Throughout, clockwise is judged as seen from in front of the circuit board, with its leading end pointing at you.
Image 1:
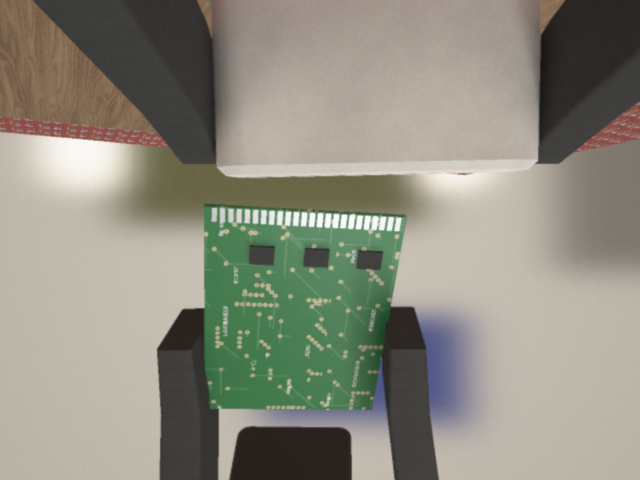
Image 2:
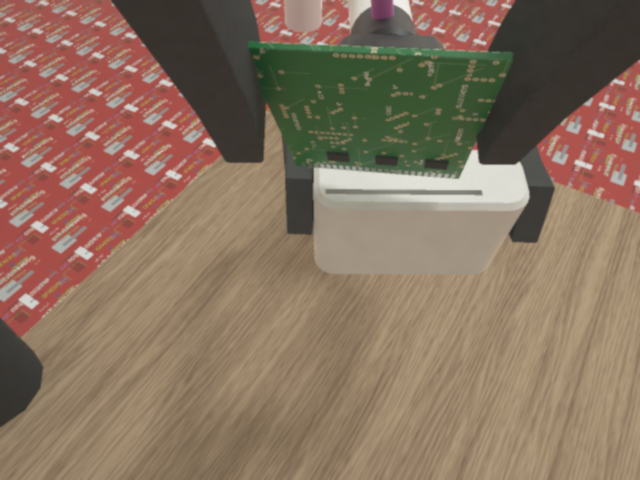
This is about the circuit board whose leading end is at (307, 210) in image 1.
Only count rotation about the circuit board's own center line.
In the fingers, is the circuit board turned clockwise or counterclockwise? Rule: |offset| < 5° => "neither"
Counterclockwise
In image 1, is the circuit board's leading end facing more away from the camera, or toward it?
Toward
